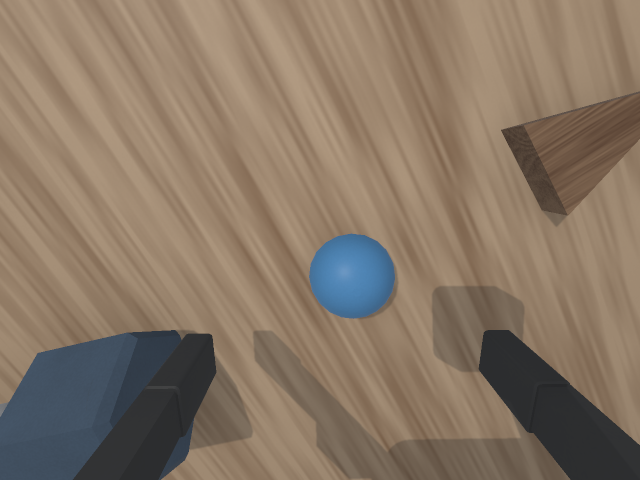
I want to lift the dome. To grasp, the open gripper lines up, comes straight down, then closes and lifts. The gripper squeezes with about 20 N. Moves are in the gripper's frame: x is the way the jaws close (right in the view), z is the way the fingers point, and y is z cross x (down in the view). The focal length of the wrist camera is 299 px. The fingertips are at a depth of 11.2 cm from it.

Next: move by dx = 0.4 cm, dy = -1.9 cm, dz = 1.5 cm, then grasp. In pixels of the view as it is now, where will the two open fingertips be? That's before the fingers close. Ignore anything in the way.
(231, 289) and (474, 286)

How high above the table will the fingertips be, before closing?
1.9 cm

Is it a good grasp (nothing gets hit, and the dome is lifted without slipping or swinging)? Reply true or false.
false

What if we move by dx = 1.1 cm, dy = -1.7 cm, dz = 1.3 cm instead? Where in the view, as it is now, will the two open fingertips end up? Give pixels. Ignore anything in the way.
(249, 295) and (495, 292)
